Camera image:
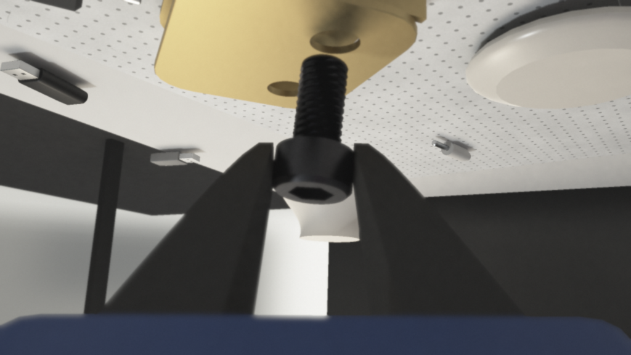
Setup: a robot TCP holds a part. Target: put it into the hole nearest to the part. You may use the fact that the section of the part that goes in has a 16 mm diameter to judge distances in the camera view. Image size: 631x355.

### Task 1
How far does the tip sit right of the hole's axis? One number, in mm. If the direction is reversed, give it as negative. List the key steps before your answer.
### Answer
Tip at (324, 66), hole at (335, 42)
Gap along the axis ≈ 8.6 mm
Pushed straight in, it lands at (325, 42)
Its miss has a component of 9.7 px left
Scale that way ≈ 2.98 px/mm
Offset = 9.7 / 2.98 = 3.3 mm
=> -3.3
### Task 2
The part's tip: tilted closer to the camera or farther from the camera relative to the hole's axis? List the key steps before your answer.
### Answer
Tip at (324, 66)
30 mm back along its center line: (315, 149)
If it were straight, that would be at (322, 153)
The difference has a component of 3.1 px closer to the camera
At about 0.84 px/mm, that's 3.1 / 0.84 = 3.7 mm
Its back end leans asin(3.7 / 30) = 7° that way, so its tip points farther from the camera
=> farther
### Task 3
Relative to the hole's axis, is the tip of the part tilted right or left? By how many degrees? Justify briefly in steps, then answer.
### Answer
Tip at (324, 66)
30 mm back along its center line: (315, 149)
If it were straight, that would be at (322, 153)
The difference has a component of 6.3 px left
At about 3.17 px/mm, that's 6.3 / 3.17 = 2.0 mm
Its back end leans asin(2.0 / 30) = 4° that way, so its tip points right
=> right, 4 degrees
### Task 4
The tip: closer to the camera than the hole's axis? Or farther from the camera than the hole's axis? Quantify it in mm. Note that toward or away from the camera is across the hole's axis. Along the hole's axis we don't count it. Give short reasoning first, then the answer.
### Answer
Tip at (324, 66), hole at (335, 42)
Gap along the axis ≈ 8.6 mm
Pushed straight in, it lands at (325, 42)
Its miss has a component of 0.1 px farther from the camera
Scale that way ≈ 1.4 px/mm
Offset = 0.1 / 1.4 = 0.1 mm
=> farther, 0.1 mm
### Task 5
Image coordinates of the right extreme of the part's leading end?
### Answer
(346, 68)
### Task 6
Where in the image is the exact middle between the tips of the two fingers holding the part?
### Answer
(313, 160)
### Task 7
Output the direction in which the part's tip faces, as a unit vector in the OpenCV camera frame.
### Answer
[0.10, -0.93, 0.34]
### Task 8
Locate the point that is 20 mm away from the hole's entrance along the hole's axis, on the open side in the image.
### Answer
(333, 98)
